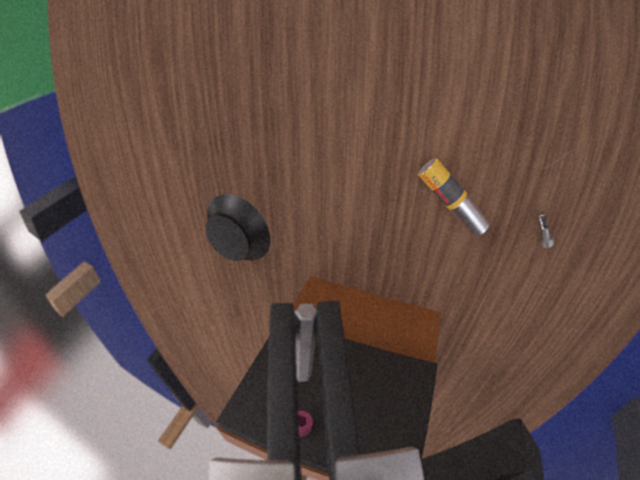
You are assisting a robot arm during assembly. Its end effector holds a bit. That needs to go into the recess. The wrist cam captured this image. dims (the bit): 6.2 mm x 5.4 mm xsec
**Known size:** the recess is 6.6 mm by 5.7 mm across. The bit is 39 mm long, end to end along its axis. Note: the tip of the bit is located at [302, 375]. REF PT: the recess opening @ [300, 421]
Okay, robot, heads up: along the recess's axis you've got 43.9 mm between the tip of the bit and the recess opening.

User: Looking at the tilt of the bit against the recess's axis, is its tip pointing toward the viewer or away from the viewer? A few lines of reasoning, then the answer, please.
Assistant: If it were straight, the bit would be seen about 28° from end-on
It's seen about 25° from end-on
Its tail end leans 28 - 25 = 3° toward the viewer, so its tip points away from the viewer
Final answer: away
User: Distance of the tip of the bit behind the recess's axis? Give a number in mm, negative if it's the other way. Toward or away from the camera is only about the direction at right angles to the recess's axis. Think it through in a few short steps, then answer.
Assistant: Tip at [302, 375], recess at [300, 421]
Gap along the axis ≈ 43.9 mm
Pushed straight in, it lands at [302, 415]
Its miss has a component of 5.6 px away from the viewer
Scale that way ≈ 1.85 px/mm
Offset = 5.6 / 1.85 = 3.0 mm
Final answer: 3.0
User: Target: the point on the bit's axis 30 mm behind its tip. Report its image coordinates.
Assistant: [305, 330]
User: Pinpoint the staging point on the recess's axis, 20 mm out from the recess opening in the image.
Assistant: [300, 406]
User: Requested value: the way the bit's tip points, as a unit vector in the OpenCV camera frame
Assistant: [-0.07, 0.78, 0.62]
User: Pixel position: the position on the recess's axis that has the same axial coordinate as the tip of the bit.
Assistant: [300, 382]
